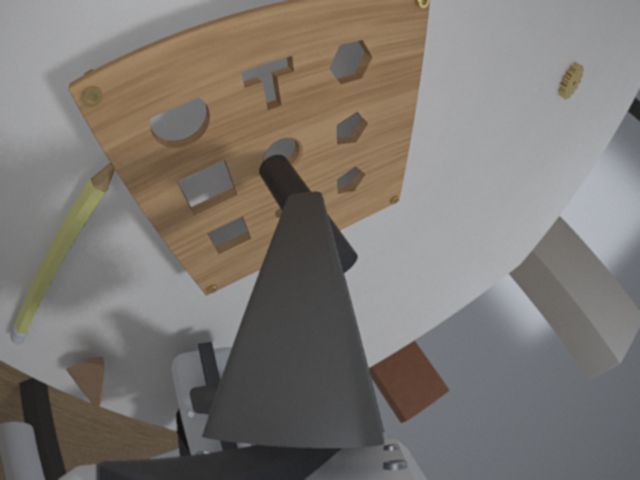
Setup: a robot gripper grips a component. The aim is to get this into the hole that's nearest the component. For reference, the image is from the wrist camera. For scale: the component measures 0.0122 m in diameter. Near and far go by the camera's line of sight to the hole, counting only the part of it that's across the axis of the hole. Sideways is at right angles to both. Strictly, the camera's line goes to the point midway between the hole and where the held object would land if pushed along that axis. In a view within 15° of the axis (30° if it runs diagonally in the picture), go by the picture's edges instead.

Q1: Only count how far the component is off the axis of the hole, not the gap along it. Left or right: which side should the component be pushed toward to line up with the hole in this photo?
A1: right

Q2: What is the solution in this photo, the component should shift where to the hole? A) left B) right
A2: B
